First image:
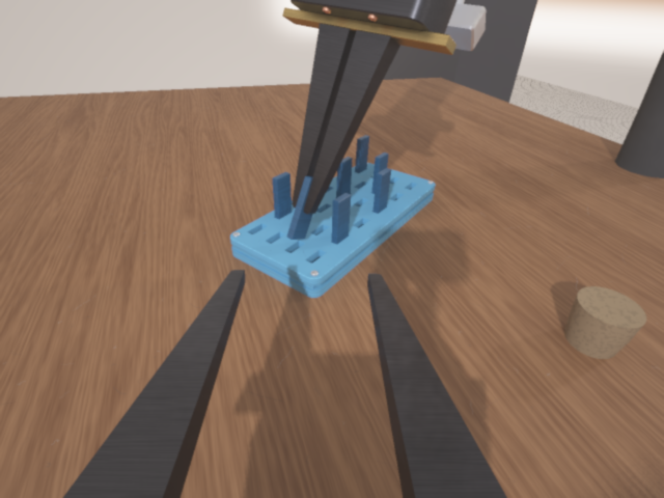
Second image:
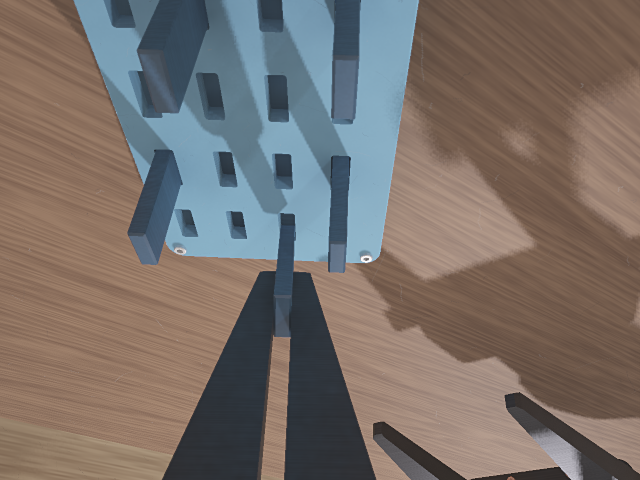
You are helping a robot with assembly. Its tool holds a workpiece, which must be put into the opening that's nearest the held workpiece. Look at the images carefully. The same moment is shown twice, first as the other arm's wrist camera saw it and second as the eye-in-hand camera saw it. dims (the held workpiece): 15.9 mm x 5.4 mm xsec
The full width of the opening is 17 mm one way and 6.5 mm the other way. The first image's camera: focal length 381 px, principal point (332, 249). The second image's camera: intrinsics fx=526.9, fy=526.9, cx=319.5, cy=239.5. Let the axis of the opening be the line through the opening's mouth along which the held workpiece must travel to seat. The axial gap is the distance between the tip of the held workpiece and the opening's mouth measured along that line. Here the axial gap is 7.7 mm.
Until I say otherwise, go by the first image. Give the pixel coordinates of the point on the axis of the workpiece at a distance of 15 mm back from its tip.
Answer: (301, 219)
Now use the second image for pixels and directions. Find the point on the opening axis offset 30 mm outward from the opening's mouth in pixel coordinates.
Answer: (279, 293)
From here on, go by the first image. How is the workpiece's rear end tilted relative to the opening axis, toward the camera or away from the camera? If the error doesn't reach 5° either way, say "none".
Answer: Away
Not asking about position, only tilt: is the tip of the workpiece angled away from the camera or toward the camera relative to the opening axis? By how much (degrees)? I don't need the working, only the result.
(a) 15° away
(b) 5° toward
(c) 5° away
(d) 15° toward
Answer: d
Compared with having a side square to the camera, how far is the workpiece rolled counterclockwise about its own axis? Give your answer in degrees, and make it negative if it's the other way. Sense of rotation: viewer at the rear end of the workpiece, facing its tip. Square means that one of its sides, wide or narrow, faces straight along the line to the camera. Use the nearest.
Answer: -36
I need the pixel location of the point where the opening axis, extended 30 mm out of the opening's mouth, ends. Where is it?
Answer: (293, 211)
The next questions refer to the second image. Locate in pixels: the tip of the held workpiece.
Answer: (287, 243)
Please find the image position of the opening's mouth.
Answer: (287, 227)
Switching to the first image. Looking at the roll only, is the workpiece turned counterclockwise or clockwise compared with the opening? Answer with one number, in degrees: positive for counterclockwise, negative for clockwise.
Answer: -2
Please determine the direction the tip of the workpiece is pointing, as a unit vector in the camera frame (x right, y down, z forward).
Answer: [-0.32, 0.90, 0.29]
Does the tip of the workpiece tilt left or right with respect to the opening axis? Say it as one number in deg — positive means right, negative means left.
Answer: -18
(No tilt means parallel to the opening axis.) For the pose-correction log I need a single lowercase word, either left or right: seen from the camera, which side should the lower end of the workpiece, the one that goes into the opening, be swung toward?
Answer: right
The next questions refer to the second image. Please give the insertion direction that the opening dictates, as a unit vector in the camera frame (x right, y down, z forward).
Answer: [0.05, -0.79, 0.61]
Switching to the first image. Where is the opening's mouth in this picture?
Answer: (295, 246)
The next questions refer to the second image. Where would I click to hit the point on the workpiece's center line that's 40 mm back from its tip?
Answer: (283, 305)
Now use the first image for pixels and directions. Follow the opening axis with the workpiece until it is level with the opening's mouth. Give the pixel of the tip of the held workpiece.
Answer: (296, 246)
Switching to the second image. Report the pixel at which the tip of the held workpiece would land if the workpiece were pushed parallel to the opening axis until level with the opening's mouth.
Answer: (289, 227)
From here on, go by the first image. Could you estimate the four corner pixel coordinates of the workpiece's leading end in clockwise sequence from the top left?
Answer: (287, 237), (300, 236), (304, 238), (291, 240)
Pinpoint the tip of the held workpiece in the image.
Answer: (295, 238)
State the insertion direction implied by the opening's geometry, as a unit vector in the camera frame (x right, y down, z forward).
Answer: [-0.03, 0.82, 0.57]
